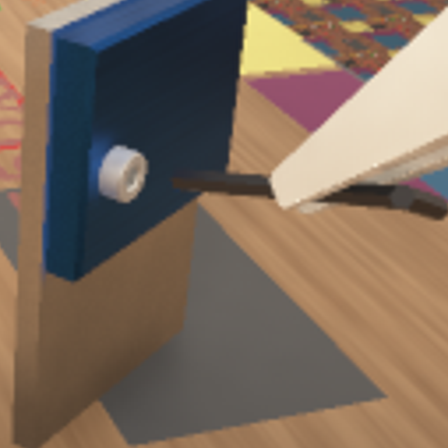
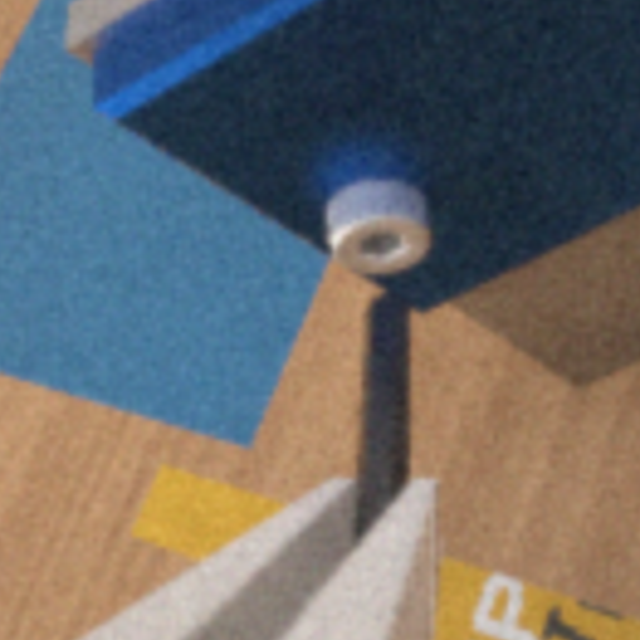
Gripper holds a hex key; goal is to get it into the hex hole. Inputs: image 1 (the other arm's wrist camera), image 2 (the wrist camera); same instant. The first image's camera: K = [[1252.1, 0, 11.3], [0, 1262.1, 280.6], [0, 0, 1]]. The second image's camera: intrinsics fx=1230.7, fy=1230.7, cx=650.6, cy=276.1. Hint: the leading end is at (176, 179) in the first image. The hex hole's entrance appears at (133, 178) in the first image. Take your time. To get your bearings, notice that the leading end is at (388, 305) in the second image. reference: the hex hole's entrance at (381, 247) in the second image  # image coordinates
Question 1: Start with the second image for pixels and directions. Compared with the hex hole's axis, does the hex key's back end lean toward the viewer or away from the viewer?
Toward
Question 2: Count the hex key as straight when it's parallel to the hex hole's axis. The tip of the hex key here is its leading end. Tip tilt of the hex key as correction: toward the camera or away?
As correction, the tip should be tilted 11.2° toward the camera.
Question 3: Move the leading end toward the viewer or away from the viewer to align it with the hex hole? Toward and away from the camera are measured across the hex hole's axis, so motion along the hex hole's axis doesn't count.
Away
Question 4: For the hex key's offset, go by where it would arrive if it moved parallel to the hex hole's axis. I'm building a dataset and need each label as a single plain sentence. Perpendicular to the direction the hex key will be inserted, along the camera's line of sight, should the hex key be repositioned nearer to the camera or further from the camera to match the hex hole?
It should be repositioned further from the camera.
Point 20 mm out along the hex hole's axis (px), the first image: (218, 206)
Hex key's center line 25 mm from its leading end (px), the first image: (289, 188)
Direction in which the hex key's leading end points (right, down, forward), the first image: [-0.79, -0.12, 0.60]
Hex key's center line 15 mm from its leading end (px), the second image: (384, 419)
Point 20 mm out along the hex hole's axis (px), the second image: (403, 407)
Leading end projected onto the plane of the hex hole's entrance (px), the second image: (378, 234)
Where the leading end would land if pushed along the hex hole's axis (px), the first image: (137, 166)
